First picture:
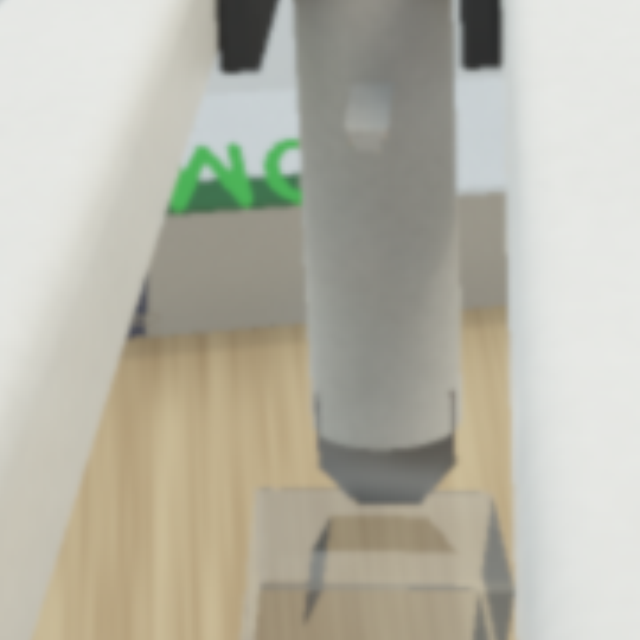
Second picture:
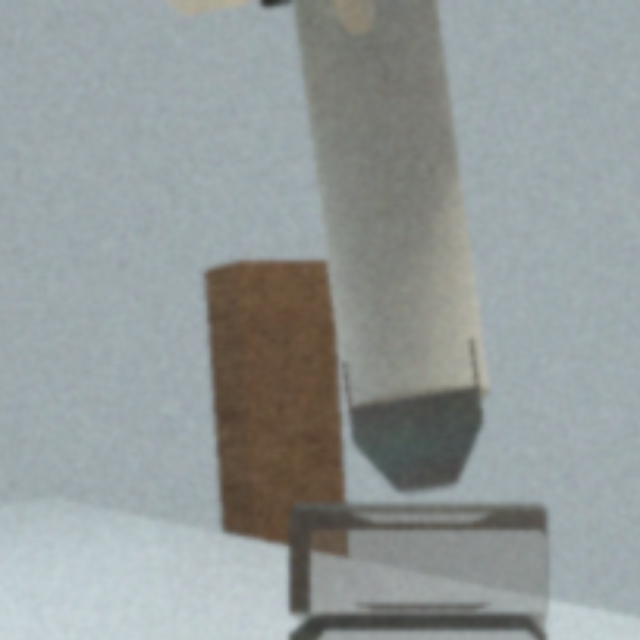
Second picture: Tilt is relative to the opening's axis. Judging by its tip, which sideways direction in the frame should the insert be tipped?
Left

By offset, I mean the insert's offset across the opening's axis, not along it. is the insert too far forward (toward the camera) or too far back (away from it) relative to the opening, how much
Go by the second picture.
too far back, 1.0 mm

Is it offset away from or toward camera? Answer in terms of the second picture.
Away

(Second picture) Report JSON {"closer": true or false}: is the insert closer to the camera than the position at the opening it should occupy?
{"closer": false}
